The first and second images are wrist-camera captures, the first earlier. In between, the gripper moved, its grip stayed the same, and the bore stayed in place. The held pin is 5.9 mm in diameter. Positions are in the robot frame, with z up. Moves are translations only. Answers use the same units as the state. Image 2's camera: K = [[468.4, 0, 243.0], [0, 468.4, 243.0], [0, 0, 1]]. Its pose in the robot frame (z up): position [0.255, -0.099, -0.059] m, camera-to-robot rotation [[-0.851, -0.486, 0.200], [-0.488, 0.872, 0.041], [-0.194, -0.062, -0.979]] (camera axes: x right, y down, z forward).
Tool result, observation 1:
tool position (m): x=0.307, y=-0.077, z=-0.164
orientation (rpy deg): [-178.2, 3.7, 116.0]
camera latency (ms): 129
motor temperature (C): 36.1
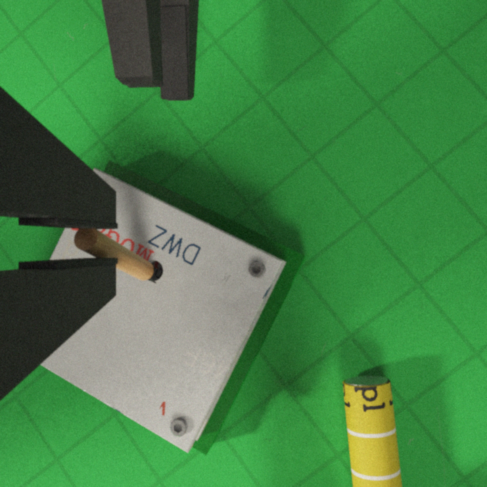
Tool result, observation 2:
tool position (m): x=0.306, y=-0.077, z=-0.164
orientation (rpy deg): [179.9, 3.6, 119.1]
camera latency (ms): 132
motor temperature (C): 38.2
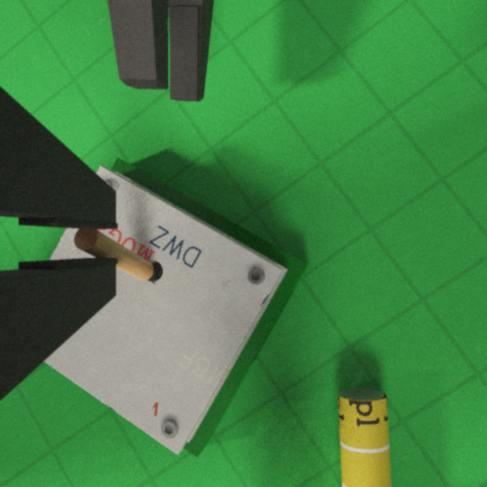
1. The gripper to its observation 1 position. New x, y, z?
x=0.307, y=-0.077, z=-0.164

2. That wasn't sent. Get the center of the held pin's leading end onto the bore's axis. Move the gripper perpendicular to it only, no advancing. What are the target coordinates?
x=0.304, y=-0.078, z=-0.164
